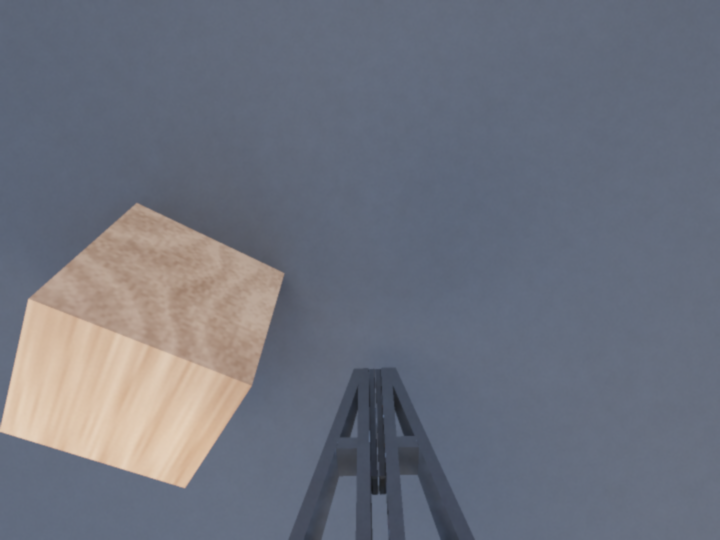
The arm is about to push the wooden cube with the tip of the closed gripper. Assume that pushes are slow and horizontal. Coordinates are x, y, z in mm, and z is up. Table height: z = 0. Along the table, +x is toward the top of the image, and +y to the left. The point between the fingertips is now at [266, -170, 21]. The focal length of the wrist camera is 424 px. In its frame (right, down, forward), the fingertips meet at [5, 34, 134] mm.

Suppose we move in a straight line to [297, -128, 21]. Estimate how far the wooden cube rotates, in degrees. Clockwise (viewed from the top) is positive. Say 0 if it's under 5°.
-35
